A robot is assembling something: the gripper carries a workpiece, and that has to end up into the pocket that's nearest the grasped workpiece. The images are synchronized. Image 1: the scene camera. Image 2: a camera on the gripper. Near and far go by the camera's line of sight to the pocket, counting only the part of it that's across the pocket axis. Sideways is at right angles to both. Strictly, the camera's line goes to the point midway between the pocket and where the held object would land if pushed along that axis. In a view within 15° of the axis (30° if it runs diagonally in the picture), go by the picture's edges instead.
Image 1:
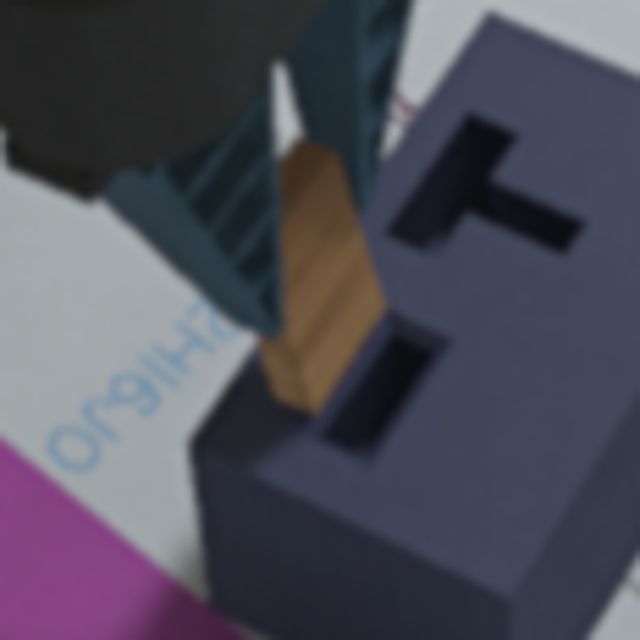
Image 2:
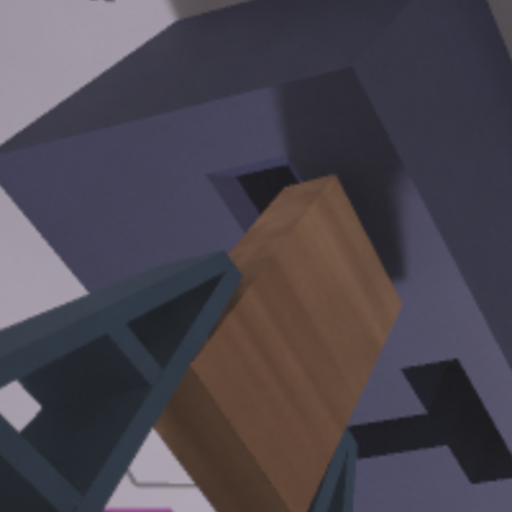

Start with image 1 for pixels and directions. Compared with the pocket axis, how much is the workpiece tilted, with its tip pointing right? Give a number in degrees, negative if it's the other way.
8
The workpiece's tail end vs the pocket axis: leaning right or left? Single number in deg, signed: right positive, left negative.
-8
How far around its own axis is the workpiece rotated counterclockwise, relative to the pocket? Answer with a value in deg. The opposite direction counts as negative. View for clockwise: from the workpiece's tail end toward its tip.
0
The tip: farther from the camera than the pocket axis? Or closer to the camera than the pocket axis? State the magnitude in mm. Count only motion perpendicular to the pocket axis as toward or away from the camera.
5 mm farther
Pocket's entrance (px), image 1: [378, 387]
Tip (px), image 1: [331, 351]
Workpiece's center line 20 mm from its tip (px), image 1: [305, 275]
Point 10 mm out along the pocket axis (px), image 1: [375, 349]
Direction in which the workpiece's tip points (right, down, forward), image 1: [0.15, 0.63, 0.77]
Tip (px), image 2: [346, 248]
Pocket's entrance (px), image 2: [296, 244]
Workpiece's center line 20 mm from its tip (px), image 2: [290, 336]
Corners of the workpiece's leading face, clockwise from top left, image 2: [284, 187], [335, 173], [402, 304], [355, 316]
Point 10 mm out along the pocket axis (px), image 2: [262, 290]
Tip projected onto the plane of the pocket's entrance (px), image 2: [353, 237]
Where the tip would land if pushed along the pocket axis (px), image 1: [332, 361]
